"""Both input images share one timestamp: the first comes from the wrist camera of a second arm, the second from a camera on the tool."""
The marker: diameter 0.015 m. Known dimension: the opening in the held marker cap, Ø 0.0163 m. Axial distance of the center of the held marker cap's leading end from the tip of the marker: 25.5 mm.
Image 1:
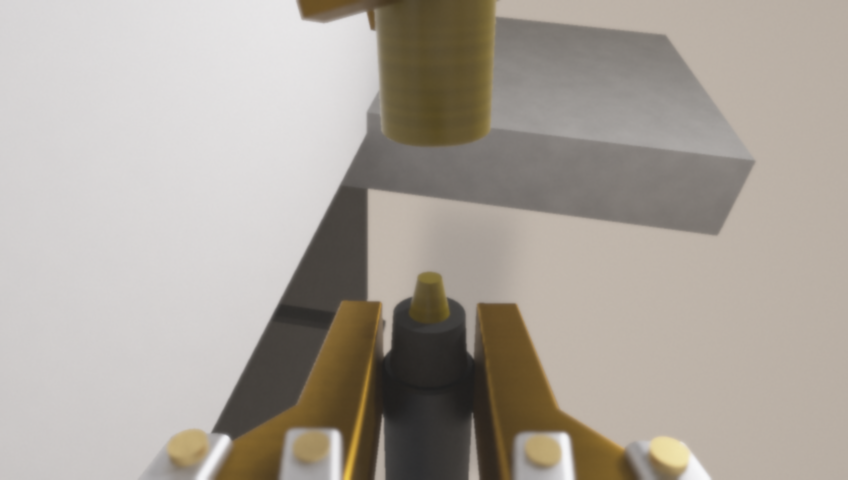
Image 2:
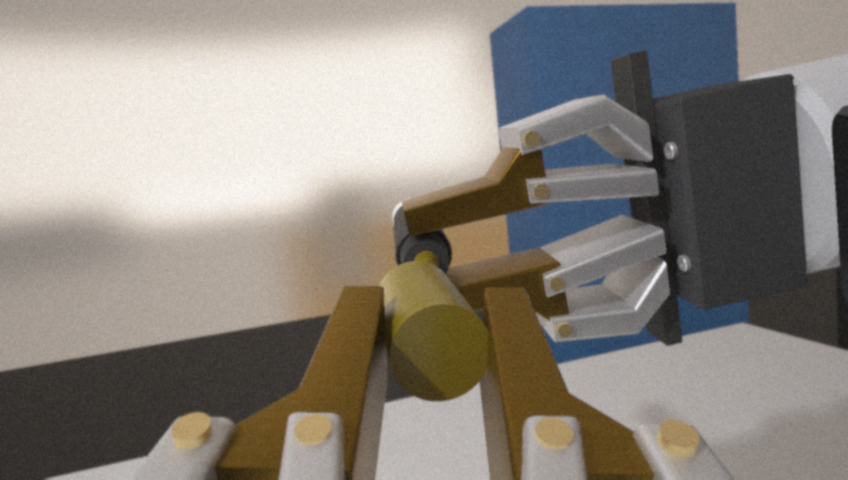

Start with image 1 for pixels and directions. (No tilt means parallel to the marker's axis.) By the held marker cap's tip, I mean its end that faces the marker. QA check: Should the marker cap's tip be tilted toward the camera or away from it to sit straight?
The tip should be tilted 5° toward the camera.
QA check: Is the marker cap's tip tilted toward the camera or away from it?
The tip is tilted 5° away from the camera.
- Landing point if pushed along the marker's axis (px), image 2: (410, 271)
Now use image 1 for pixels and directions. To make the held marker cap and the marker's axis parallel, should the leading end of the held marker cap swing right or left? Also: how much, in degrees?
1° left
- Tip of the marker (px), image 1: (429, 277)
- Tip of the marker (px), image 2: (428, 269)
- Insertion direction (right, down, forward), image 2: [-0.07, -0.19, 0.98]
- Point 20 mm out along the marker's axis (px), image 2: (434, 290)
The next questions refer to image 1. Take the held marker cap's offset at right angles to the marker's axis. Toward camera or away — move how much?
5 mm toward the camera.
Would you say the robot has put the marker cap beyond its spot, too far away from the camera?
Yes
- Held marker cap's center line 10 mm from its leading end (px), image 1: (435, 68)
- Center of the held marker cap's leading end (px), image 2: (414, 298)
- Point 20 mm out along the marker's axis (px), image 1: (431, 169)
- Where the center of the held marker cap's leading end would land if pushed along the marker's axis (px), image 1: (433, 264)
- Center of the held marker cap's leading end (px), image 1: (435, 129)
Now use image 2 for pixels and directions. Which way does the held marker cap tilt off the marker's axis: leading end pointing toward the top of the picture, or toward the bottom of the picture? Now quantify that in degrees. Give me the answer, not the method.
0°
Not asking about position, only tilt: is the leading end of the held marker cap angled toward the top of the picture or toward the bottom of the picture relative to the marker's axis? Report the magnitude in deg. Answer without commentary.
0°
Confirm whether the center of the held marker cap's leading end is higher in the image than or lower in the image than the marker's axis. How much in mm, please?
0 mm
